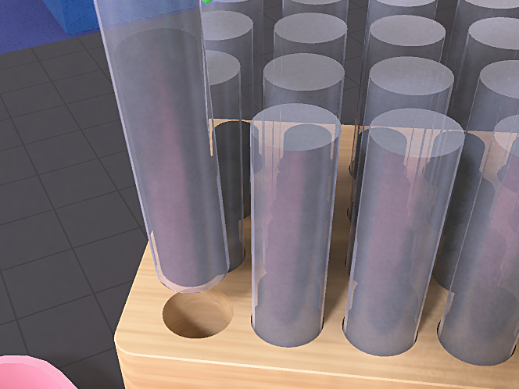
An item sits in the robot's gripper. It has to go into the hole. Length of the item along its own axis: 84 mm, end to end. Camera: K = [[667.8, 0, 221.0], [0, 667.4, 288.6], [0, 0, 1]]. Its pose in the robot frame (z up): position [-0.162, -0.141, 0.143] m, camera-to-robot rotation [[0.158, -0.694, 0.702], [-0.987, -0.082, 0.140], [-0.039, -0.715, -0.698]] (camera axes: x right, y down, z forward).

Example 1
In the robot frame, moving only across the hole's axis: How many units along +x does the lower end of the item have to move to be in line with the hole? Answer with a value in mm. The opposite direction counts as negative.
+1
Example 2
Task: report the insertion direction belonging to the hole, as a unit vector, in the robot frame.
[0.00, 0.00, -1.00]
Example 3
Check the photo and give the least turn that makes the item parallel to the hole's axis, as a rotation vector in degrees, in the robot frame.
[2, 3, 0]
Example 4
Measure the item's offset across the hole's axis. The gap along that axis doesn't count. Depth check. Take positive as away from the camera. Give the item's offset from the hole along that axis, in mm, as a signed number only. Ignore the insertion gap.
-1
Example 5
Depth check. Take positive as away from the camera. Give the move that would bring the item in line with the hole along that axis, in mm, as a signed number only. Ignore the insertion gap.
+1
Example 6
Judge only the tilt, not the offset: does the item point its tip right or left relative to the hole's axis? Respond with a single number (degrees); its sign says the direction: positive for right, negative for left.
+3
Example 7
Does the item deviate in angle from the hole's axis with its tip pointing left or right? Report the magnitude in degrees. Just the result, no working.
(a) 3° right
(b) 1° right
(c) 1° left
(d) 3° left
a
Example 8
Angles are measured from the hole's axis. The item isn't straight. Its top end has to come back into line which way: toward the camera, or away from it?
away
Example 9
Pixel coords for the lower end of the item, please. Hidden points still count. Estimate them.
[193, 269]
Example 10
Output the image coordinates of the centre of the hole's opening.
[198, 311]
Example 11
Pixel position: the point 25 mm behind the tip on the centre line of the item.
[176, 168]
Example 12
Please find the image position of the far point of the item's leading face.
[191, 246]
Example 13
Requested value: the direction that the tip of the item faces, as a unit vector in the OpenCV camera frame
[0.09, 0.68, 0.73]
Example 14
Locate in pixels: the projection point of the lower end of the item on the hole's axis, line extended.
[193, 266]
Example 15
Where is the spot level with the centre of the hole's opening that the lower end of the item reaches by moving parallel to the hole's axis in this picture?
[197, 315]
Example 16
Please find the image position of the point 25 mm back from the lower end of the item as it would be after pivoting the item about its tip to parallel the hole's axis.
[183, 163]
